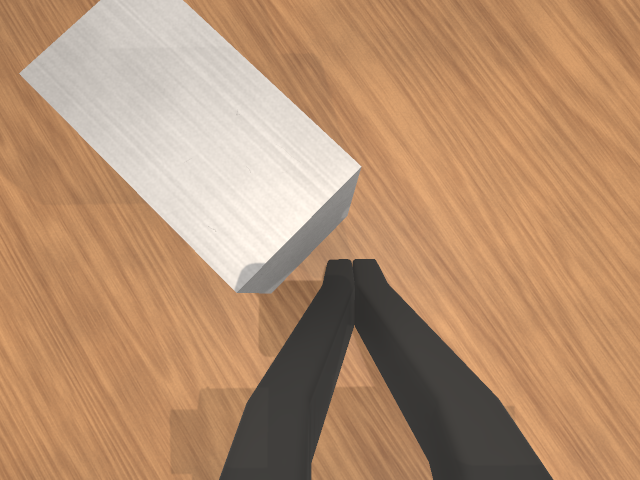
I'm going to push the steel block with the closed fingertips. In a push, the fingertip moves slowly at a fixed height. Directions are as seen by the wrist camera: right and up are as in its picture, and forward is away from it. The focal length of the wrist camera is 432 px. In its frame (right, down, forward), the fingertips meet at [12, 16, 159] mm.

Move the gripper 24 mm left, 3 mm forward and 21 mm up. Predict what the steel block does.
It slides along with almost no turn.

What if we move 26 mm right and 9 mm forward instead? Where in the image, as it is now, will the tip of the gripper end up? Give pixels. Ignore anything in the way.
[415, 279]
